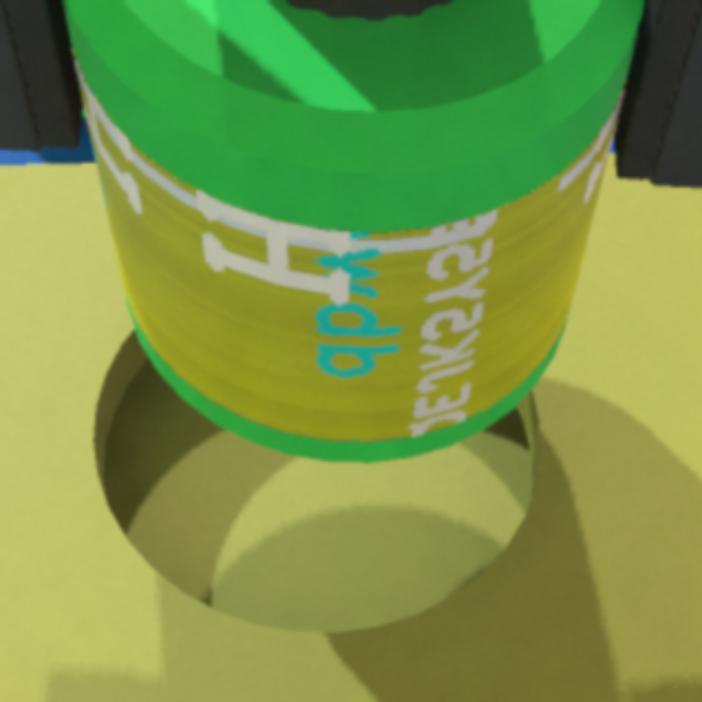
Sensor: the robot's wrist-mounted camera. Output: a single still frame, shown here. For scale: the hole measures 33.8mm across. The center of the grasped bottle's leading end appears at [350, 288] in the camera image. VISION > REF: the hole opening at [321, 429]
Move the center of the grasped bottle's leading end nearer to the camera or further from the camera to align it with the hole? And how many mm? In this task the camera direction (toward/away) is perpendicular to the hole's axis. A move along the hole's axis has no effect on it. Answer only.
4.7 mm nearer
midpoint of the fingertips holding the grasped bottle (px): [354, 107]
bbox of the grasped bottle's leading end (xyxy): [158, 140, 538, 451]
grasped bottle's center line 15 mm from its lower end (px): [353, 136]
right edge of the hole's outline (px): [540, 434]
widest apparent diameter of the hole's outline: 447 px
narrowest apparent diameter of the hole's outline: 381 px
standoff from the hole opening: 11.3 mm
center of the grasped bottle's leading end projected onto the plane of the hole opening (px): [349, 378]
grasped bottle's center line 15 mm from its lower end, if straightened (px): [353, 136]
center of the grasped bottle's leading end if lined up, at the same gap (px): [320, 342]
